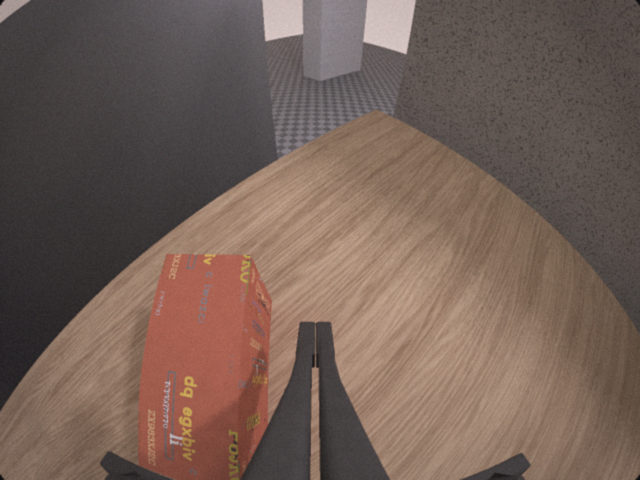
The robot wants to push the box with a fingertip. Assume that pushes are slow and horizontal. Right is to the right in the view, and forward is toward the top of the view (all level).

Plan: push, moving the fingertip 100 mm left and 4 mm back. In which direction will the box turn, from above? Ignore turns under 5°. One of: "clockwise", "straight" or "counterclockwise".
counterclockwise

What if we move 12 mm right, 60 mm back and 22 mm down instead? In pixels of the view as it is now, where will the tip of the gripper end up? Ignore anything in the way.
(335, 425)

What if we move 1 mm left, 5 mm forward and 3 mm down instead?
(314, 320)
